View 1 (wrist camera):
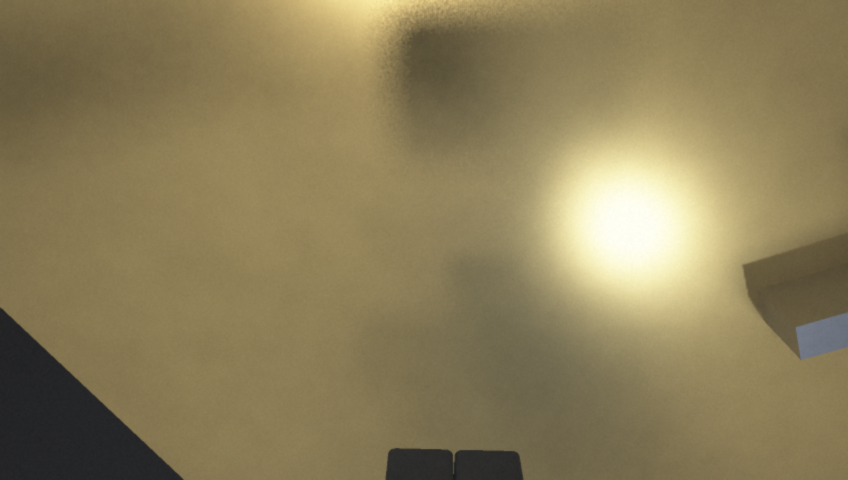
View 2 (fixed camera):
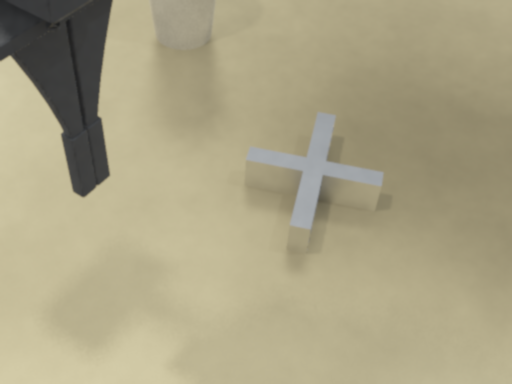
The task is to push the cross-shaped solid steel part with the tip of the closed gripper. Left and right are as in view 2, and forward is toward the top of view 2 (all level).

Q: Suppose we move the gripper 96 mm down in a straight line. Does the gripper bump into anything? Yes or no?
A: No
